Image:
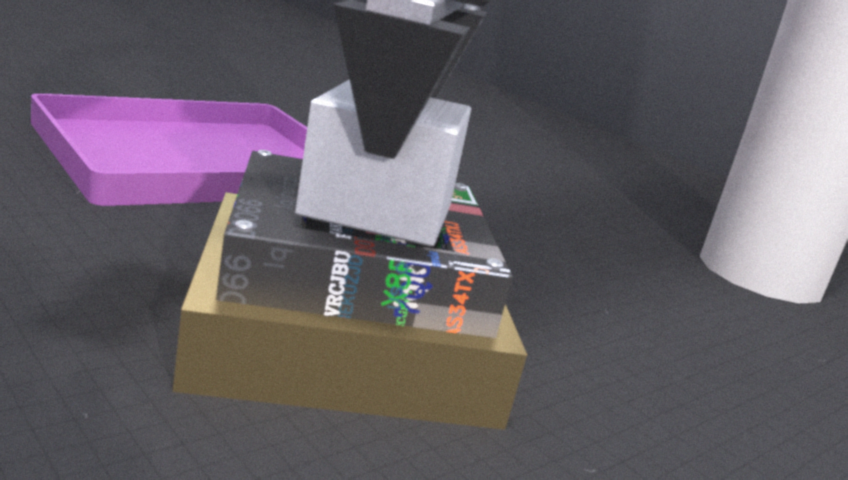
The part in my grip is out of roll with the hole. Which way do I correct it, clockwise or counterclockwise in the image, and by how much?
Counterclockwise, by 15°.
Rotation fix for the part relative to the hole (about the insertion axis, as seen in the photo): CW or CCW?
CCW
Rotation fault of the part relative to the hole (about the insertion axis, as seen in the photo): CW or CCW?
CW
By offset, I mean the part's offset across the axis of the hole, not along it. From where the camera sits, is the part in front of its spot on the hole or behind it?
in front
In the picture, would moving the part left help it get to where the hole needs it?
Yes
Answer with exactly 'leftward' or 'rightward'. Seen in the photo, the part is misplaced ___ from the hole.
rightward
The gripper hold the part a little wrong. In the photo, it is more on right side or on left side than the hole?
Right side
